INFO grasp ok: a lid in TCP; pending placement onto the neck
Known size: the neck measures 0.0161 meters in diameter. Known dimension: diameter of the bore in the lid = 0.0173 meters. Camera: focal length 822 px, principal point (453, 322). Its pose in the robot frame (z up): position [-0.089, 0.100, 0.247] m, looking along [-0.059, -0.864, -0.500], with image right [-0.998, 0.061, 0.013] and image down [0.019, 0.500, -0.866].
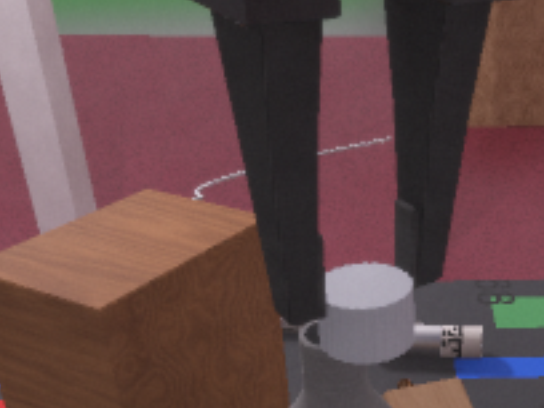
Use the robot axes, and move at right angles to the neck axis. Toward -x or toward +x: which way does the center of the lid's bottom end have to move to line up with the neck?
+x
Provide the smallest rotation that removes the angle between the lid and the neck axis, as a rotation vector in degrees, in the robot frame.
[1, -1, 0]
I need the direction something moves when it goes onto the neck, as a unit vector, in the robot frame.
[0.00, 0.00, -1.00]
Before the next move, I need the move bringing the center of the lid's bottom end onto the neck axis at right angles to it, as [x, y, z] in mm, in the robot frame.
[8.5, -3.7, 0.0]
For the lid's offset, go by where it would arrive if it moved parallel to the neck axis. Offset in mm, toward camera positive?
4.4 mm
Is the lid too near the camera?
Yes
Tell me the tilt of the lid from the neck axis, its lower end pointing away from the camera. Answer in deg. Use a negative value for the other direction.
0.6
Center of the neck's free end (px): (332, 332)
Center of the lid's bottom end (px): (367, 338)
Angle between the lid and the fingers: 2.8°
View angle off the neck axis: 59.6°
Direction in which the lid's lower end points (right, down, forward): [0.00, 0.86, 0.51]
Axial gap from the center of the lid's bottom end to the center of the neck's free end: 0.4 mm
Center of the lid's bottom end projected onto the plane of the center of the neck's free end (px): (367, 339)
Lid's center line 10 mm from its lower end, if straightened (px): (366, 300)
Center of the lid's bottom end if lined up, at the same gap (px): (332, 330)
